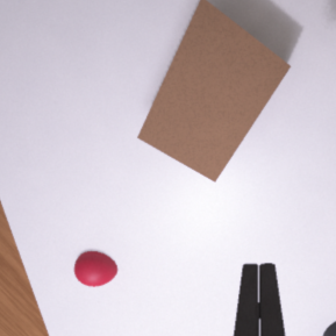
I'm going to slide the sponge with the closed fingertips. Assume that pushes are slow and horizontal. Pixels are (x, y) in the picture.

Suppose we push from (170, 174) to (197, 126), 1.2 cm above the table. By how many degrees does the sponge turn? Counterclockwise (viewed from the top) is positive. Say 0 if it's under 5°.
0
